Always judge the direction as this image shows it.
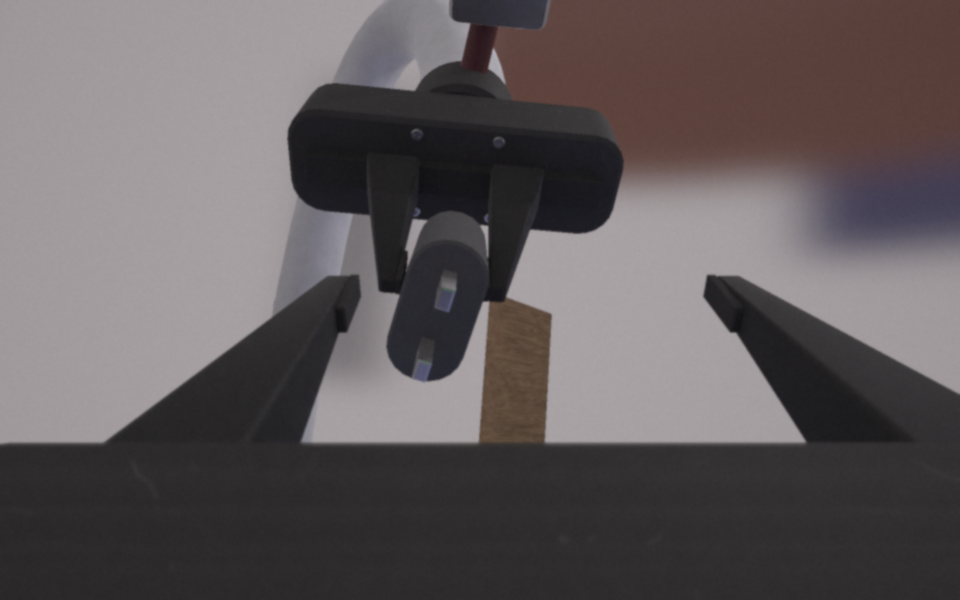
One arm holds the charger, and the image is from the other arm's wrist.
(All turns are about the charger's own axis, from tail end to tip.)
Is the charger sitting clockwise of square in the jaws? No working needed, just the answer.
Yes
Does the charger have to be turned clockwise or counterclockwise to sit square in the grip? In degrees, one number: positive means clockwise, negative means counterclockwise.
-13
